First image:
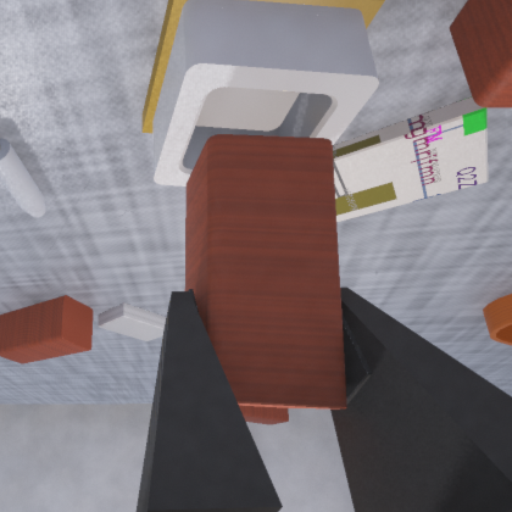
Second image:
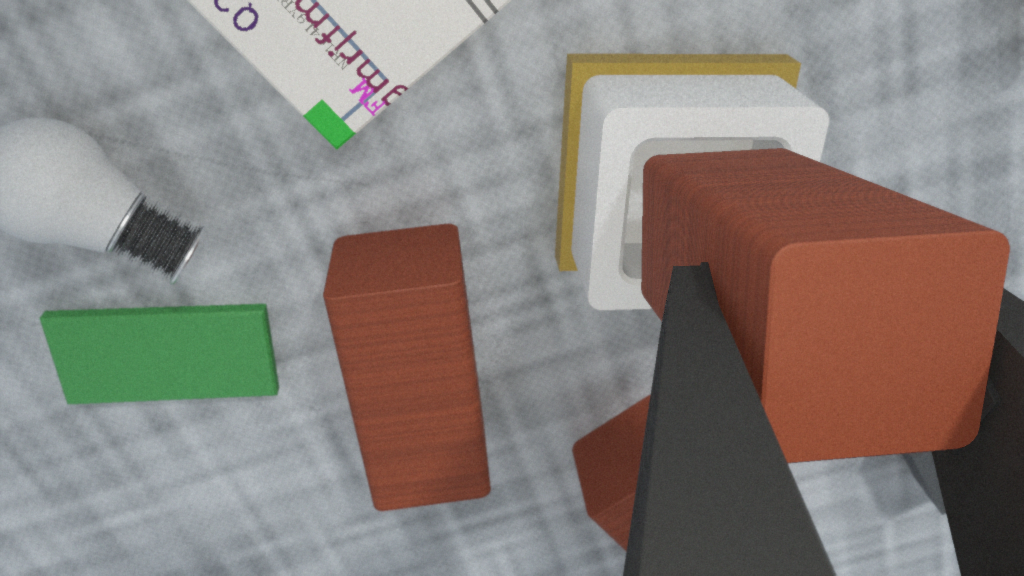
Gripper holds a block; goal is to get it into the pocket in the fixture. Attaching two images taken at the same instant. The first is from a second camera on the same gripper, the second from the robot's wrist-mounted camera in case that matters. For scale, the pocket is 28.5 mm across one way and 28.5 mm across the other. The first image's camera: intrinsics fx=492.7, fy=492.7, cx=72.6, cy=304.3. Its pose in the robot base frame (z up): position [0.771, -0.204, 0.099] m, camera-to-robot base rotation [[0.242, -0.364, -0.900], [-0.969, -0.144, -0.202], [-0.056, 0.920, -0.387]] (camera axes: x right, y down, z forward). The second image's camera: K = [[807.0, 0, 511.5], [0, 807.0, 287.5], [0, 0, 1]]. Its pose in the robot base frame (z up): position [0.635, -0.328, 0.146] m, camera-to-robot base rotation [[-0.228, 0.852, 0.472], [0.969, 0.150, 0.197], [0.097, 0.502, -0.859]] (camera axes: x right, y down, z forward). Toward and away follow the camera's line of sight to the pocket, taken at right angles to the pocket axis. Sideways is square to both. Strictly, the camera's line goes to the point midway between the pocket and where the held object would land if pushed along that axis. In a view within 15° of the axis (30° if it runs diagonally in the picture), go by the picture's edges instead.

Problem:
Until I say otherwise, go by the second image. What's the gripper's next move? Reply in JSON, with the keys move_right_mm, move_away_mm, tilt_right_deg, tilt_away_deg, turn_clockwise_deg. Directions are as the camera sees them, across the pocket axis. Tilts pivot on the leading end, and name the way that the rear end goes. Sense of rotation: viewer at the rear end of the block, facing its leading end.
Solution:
{"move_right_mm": -0.6, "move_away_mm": 0.8, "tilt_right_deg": -7, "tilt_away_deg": 9, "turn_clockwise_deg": 3}
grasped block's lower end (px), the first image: (251, 165)
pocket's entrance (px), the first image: (250, 138)
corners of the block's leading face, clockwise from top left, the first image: (209, 132), (337, 137), (285, 191), (183, 187)
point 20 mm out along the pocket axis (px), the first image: (257, 207)
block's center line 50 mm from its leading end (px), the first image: (255, 372)
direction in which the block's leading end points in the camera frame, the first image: [0.05, -0.98, 0.20]
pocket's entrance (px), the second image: (703, 214)
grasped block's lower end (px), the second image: (715, 226)
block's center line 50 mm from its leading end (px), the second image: (851, 329)
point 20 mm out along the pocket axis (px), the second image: (739, 264)
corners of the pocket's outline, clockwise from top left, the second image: (636, 142), (790, 141), (762, 278), (621, 281)
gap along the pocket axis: 7.3 mm
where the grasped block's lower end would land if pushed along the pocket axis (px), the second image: (703, 209)
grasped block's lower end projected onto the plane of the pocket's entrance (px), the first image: (249, 141)
